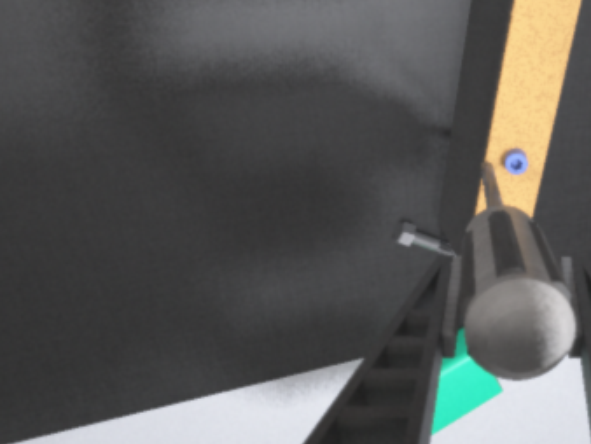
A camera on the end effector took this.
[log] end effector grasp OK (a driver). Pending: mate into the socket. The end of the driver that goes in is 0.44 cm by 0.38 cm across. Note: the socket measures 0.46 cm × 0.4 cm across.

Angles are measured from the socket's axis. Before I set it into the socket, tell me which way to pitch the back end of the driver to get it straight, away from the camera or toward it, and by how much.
Away from the camera by 10°

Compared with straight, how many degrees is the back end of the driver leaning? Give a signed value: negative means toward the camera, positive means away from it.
-10°

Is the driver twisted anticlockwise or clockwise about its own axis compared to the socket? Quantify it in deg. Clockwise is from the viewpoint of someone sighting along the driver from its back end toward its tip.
Can't tell exactly from this view: somewhere between 4° clockwise and 31° anticlockwise. A closer look or another angle would help.

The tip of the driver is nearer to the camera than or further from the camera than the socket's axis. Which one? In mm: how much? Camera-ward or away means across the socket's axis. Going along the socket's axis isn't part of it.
0 mm

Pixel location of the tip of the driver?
(486, 166)

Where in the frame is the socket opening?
(516, 164)

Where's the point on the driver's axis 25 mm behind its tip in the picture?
(490, 182)

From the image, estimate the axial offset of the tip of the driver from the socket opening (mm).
1

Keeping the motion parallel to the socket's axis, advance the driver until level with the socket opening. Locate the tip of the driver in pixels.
(486, 165)
